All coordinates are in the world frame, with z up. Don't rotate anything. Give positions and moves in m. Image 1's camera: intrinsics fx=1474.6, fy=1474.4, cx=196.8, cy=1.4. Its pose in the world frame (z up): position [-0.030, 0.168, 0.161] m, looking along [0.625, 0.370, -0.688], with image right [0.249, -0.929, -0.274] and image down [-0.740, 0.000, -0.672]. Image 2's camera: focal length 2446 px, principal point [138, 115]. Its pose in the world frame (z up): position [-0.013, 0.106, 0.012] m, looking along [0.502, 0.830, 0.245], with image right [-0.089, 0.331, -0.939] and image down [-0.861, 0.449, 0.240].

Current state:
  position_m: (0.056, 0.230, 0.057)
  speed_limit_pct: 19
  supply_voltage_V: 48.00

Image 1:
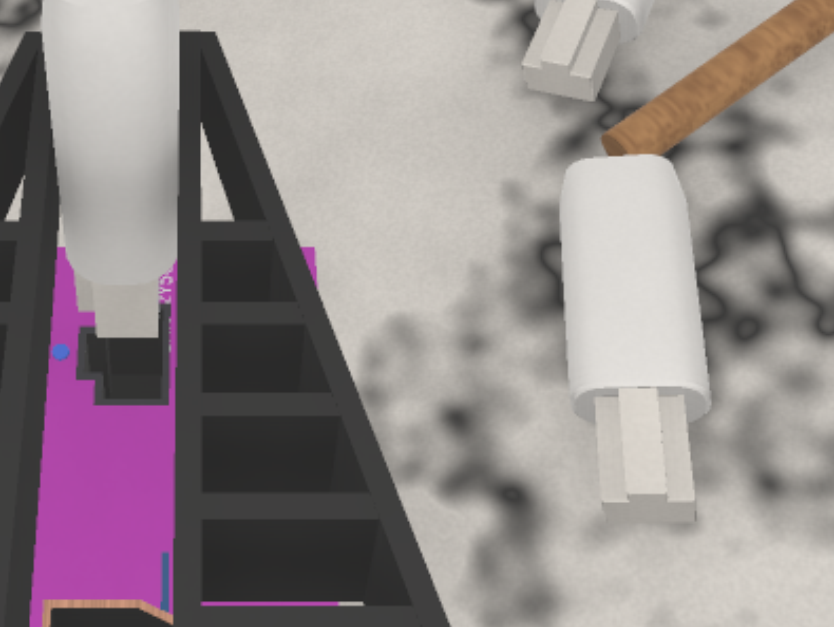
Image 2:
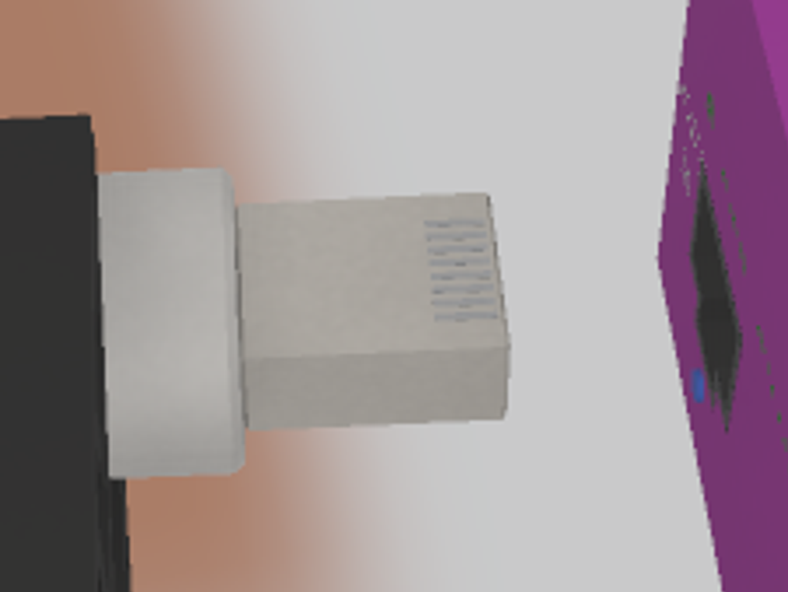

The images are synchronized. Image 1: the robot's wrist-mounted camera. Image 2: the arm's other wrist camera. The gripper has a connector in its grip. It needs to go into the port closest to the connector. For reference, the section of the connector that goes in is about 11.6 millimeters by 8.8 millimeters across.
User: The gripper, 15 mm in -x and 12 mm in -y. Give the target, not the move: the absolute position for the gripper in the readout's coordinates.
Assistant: (0.041, 0.218, 0.057)
